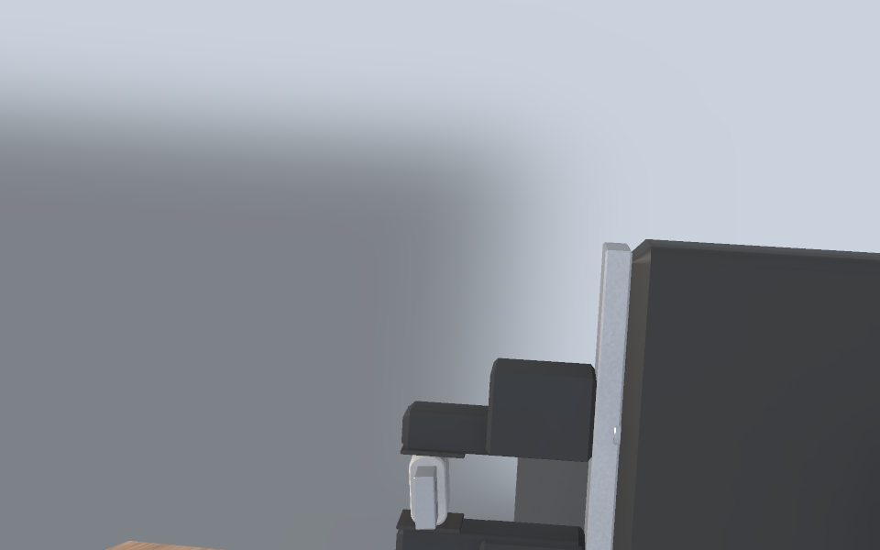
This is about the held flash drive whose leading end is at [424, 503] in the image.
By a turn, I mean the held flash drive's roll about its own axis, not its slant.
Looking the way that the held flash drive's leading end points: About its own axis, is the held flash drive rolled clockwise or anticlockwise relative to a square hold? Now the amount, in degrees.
5 degrees clockwise
